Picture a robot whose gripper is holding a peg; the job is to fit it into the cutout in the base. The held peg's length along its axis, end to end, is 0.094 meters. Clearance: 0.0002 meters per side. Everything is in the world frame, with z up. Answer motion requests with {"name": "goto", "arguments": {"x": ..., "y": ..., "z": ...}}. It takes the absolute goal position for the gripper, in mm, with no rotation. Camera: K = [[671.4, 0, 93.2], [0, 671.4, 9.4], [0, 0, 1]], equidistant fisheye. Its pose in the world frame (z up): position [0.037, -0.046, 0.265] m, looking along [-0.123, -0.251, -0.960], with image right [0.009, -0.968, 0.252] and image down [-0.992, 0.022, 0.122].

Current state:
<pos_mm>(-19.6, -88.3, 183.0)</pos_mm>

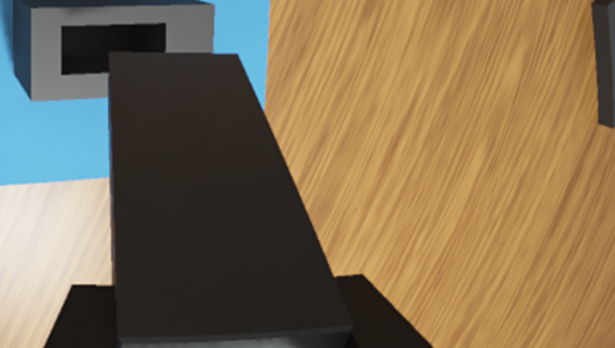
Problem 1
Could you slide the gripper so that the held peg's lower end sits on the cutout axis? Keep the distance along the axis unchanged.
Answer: {"name": "goto", "arguments": {"x": -18.1, "y": -83.1, "z": 183.0}}
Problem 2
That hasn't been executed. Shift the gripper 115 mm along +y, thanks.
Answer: {"name": "goto", "arguments": {"x": -19.6, "y": 26.7, "z": 183.0}}
